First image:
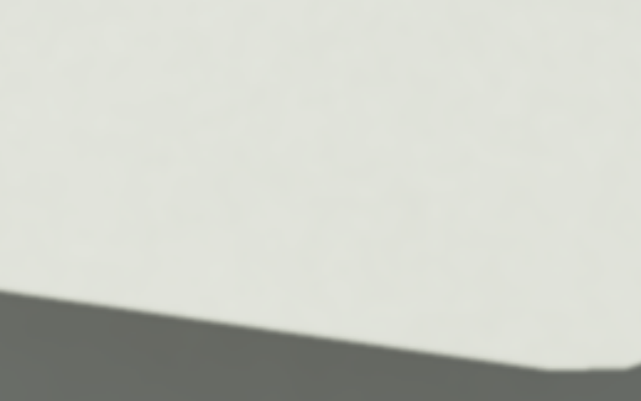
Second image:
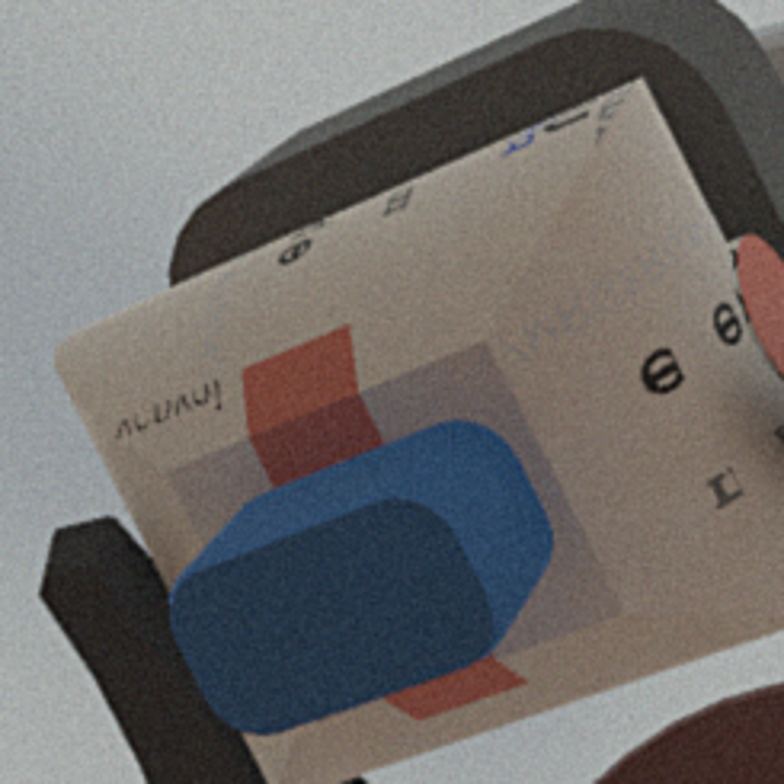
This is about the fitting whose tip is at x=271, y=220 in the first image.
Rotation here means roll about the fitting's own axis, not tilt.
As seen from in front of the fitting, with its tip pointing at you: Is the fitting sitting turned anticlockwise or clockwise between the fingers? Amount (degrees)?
Anticlockwise, 9°
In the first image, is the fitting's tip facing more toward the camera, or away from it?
Away
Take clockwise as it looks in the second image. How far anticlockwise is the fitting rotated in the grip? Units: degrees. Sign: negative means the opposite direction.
9
